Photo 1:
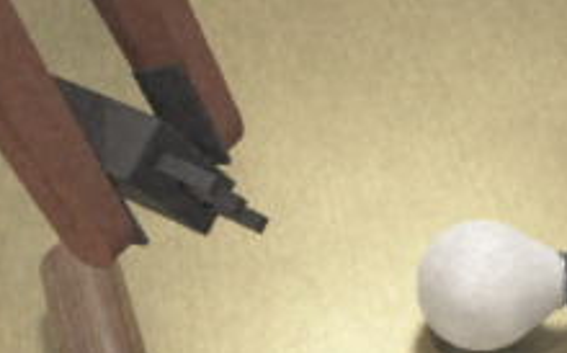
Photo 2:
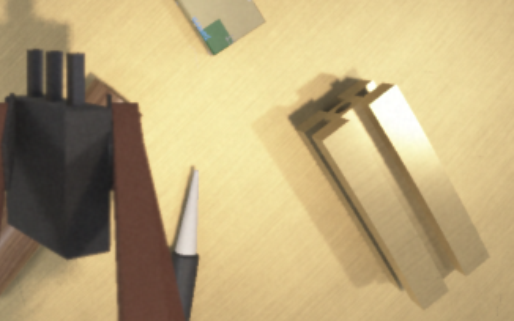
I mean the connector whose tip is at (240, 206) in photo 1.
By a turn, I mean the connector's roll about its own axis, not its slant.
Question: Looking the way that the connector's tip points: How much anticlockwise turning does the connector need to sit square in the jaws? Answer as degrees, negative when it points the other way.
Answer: 30
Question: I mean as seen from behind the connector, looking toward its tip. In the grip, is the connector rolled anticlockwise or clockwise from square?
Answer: clockwise
